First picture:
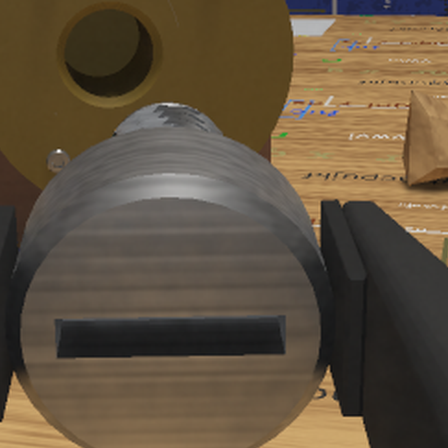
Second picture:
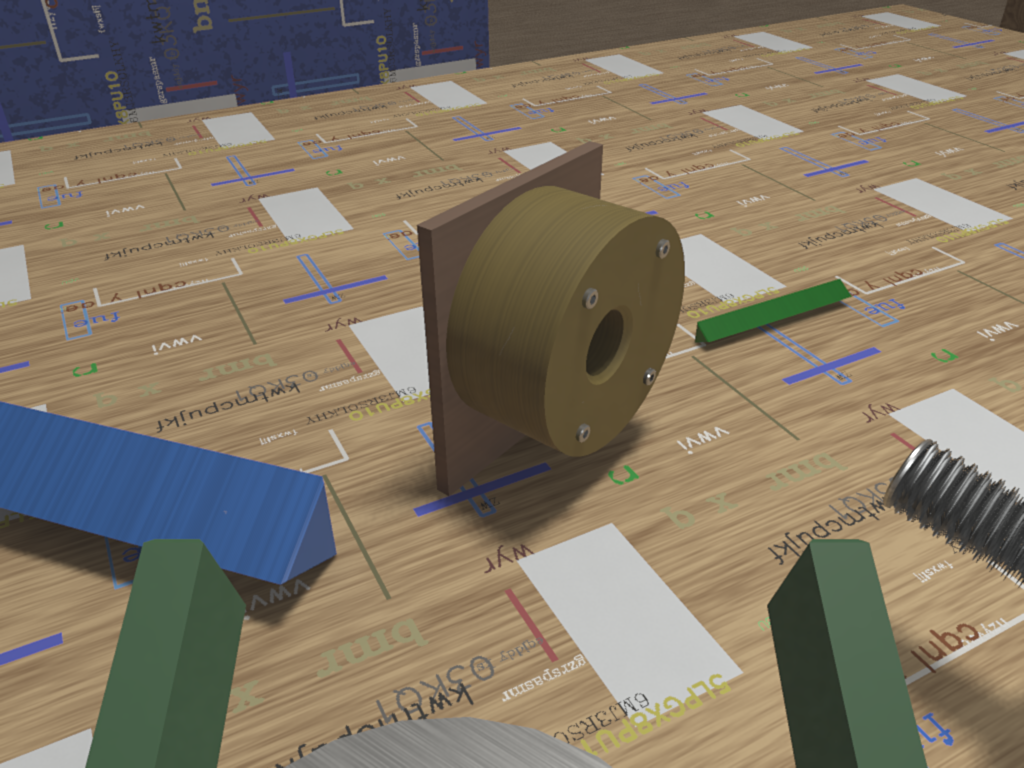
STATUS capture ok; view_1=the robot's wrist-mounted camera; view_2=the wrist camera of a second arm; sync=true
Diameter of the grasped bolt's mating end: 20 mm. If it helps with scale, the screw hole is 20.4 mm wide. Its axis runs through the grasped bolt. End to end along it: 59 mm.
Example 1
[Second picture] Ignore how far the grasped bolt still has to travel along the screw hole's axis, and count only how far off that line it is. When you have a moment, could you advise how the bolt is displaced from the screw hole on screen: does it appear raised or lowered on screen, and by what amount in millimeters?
Lowered, 2.0 mm

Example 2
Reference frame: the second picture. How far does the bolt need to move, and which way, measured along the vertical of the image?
2.0 mm toward the top

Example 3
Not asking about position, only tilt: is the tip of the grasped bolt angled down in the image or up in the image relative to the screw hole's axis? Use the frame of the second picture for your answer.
Up

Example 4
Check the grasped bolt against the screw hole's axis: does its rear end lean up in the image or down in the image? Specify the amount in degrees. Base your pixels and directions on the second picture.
Down, 9°

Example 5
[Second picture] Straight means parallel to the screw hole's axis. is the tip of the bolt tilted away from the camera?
yes

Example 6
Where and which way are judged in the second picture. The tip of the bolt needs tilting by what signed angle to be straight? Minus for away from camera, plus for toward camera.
+3°

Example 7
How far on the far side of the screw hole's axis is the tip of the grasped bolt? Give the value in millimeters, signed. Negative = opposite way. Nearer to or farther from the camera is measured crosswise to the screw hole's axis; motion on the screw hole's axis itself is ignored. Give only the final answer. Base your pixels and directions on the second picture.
2.1

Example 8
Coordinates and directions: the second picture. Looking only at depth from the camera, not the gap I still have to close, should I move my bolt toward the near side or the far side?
Toward the near side.

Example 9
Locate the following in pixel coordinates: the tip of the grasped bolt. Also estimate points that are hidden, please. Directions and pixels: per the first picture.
[166, 158]

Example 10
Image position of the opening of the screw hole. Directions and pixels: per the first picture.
[110, 55]

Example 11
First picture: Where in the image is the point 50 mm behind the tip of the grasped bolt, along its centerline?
[169, 300]

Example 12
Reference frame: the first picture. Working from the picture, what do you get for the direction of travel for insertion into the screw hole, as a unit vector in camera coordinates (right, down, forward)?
[-0.13, -0.22, 0.97]

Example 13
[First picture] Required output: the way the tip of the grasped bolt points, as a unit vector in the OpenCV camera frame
[0.01, -0.31, 0.95]

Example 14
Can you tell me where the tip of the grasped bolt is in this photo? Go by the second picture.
[905, 471]

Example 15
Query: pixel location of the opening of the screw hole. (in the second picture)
[610, 345]

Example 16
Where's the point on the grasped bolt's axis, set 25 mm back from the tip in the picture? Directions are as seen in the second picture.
[1009, 532]

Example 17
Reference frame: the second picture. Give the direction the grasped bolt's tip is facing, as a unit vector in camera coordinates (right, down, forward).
[-0.68, -0.50, 0.54]

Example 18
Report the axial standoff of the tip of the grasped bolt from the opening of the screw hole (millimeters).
84.3 mm

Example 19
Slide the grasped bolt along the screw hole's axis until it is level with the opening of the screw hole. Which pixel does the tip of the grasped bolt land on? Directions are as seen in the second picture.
[610, 352]

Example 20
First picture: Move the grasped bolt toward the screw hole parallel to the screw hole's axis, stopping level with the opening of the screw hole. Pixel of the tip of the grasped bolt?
[112, 67]

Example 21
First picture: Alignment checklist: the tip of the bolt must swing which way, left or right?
left

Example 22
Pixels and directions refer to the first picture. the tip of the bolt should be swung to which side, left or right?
left
